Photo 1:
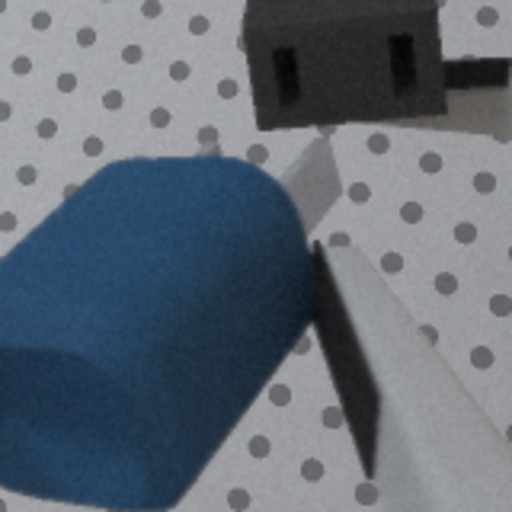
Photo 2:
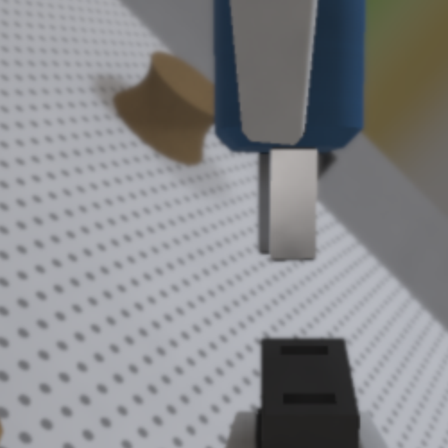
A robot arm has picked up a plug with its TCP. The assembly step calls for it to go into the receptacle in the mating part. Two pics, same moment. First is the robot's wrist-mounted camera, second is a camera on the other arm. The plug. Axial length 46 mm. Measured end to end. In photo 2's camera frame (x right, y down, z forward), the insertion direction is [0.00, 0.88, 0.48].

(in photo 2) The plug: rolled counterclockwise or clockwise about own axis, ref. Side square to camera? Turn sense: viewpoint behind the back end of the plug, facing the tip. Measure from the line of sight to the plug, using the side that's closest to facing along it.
counterclockwise

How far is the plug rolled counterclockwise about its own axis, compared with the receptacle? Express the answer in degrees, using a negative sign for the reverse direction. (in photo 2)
7

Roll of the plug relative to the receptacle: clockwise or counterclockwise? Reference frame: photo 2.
counterclockwise

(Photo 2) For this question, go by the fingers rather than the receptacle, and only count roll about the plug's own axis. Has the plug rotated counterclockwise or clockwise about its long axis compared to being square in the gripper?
counterclockwise

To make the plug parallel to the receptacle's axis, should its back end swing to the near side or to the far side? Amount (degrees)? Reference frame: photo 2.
near side, 21°

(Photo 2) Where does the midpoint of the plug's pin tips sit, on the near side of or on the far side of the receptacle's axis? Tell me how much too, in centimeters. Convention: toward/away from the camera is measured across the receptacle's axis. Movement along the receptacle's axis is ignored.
far side, 0.70 cm

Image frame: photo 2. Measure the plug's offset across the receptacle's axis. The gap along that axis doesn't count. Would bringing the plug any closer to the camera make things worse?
No
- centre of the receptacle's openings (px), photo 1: (344, 71)
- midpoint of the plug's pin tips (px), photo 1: (275, 164)
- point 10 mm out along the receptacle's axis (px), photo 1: (342, 108)
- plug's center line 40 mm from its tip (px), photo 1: (79, 380)
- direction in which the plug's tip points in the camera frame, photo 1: [0.55, -0.41, 0.73]
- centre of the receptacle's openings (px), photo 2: (306, 373)
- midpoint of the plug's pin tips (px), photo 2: (285, 257)
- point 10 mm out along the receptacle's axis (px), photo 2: (309, 314)
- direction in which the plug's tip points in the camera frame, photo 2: [0.00, 0.99, 0.14]
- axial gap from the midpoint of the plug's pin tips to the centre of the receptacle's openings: 1.55 cm
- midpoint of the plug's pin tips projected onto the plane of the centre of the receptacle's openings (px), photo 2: (283, 347)
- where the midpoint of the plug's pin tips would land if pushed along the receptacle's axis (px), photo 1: (282, 103)
